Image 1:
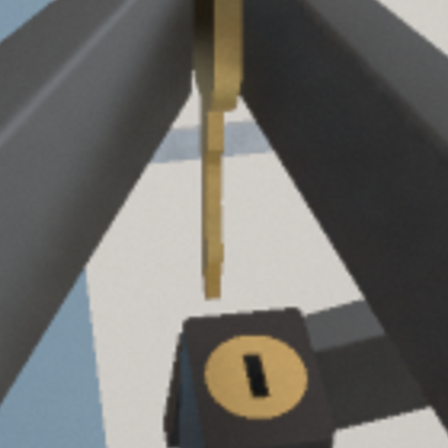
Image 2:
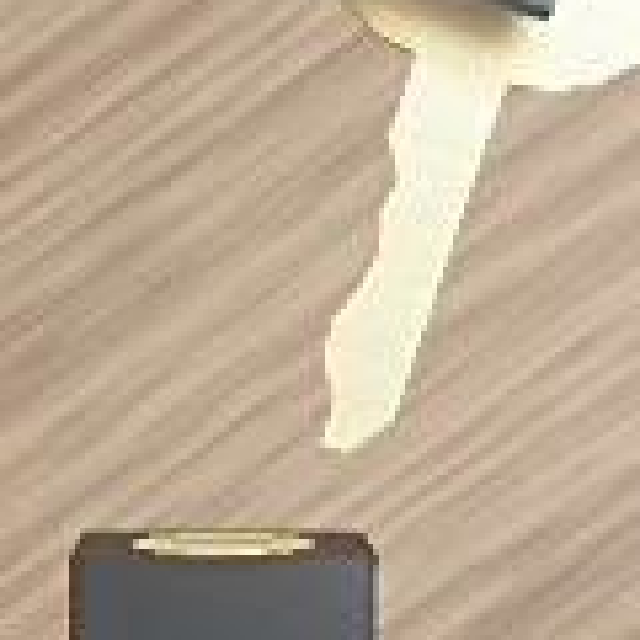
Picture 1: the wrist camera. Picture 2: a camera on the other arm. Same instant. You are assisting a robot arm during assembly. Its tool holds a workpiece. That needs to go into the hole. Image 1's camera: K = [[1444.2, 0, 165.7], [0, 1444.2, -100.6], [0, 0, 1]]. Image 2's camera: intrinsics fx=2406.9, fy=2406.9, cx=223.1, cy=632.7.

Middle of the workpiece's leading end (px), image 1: (212, 295)
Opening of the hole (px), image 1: (255, 375)
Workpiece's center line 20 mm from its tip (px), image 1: (212, 144)
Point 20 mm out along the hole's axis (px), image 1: (264, 259)
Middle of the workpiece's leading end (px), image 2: (334, 446)
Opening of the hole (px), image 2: (223, 543)
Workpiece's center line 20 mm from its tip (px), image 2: (429, 161)
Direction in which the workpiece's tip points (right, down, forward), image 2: [-0.31, 0.94, 0.16]
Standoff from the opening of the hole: 6.2 mm
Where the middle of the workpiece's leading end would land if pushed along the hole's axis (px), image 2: (334, 536)
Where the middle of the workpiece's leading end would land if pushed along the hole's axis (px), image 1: (210, 329)
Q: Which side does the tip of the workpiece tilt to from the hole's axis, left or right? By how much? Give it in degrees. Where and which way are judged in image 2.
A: 18.0° left
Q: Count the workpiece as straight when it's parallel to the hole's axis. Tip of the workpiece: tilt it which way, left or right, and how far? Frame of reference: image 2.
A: 18.0° to the right
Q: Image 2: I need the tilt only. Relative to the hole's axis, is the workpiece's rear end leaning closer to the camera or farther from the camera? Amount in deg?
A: 0.7° closer
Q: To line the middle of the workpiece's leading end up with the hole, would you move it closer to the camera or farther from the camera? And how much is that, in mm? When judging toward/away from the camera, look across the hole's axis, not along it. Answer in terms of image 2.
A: 4.5 mm closer
